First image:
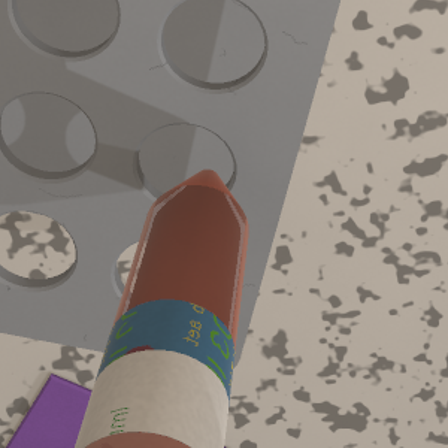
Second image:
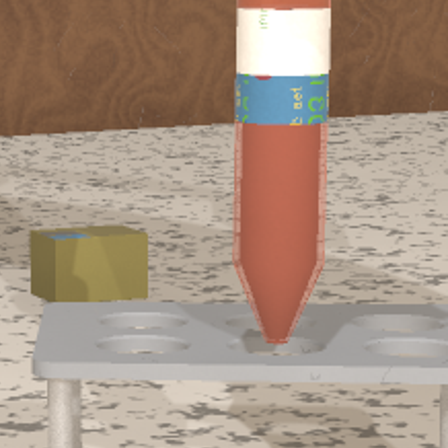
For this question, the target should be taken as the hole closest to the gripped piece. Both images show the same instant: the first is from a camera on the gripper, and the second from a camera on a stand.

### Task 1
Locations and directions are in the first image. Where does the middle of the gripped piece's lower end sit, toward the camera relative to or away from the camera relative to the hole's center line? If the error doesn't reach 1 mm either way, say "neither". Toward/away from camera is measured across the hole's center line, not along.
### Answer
neither
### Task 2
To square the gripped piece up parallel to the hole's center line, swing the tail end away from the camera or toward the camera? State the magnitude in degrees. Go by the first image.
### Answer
Away, 1 degree
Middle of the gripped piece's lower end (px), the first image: [207, 179]
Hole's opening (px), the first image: [184, 168]
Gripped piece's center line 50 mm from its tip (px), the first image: [164, 381]
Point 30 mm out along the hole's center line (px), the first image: [158, 273]
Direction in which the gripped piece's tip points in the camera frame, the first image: [0.00, -0.37, 0.93]
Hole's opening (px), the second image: [275, 345]
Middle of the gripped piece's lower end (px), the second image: [276, 341]
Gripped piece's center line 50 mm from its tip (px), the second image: [281, 91]
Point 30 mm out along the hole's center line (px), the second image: [276, 197]
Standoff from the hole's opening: 1.7 mm
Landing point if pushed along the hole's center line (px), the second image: [276, 350]
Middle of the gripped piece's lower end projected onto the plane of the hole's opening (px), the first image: [208, 174]
